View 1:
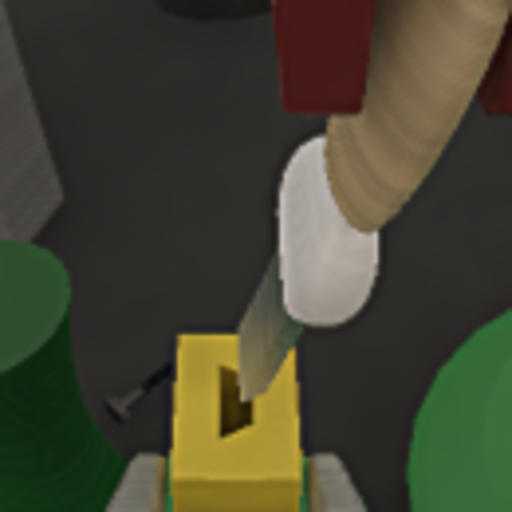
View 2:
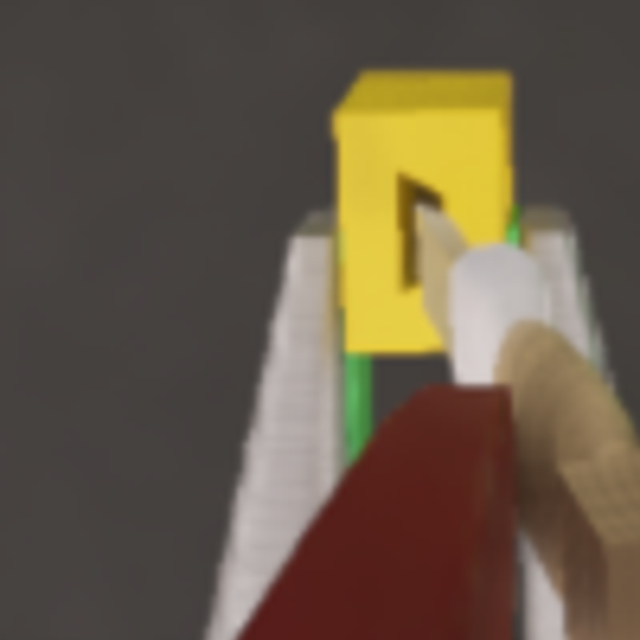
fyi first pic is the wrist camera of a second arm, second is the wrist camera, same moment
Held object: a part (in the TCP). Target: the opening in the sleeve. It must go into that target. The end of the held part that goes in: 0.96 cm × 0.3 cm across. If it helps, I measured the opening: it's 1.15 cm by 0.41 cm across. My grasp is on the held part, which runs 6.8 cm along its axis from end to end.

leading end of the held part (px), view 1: [250, 369]
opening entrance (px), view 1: [236, 400]
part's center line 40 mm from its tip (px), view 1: [388, 107]
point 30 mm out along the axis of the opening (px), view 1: [236, 201]
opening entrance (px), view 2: [421, 232]
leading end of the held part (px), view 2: [435, 252]
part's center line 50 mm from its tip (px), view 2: [598, 519]
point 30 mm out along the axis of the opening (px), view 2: [392, 320]
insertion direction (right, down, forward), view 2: [0.00, -0.23, 0.97]
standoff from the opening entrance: 6.2 mm
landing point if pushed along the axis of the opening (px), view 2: [439, 236]
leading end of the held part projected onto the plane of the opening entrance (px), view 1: [250, 403]

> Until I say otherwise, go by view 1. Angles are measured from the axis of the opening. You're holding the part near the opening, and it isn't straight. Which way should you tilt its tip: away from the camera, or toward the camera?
toward

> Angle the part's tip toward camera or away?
toward

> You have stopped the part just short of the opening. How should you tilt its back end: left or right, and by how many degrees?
Left, 15.6°

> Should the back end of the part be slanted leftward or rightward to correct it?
It should be slanted leftward.
